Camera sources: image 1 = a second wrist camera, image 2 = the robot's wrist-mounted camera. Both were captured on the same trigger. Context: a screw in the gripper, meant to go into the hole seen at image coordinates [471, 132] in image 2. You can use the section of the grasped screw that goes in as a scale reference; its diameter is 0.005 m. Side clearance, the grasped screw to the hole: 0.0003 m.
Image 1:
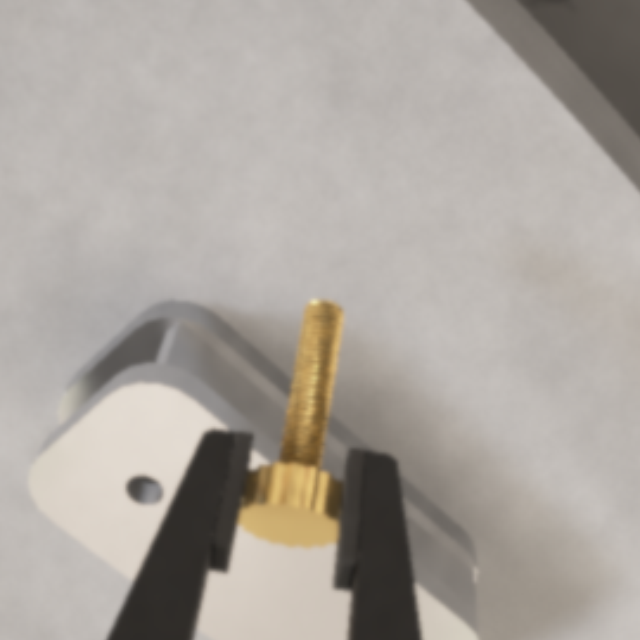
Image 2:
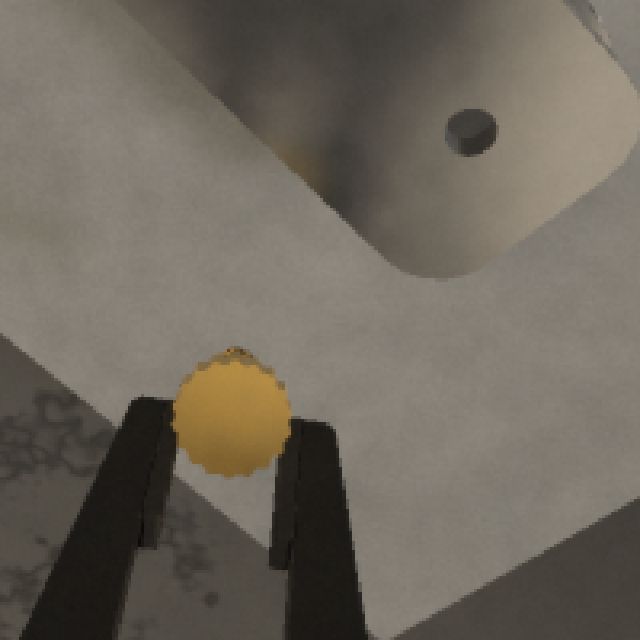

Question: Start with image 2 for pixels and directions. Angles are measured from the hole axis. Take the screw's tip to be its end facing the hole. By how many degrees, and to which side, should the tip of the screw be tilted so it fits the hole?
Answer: 4° to the right
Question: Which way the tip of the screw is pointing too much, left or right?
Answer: It points too much to the left.
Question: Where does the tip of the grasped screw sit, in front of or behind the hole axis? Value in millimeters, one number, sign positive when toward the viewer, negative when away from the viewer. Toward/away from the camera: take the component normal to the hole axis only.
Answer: -30.7
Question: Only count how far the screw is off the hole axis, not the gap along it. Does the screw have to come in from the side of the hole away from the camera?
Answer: Yes
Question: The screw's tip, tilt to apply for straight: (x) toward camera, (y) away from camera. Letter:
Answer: x
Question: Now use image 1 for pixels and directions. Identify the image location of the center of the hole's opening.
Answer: x=144, y=490
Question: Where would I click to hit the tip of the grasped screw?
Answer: x=324, y=310
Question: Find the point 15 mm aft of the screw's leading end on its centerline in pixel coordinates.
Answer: x=307, y=416
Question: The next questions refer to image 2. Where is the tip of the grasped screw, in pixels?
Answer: x=235, y=366
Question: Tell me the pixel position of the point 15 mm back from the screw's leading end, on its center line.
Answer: x=234, y=391
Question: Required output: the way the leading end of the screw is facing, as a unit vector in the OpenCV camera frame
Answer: [0.05, -0.15, 0.99]
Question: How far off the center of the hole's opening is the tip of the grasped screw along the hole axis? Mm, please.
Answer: 1.1 mm
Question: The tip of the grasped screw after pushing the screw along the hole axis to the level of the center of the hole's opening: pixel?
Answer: x=236, y=361
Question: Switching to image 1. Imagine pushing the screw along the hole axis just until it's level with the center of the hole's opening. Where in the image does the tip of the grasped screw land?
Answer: x=325, y=305
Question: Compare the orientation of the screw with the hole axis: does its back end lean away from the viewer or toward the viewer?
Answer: Away
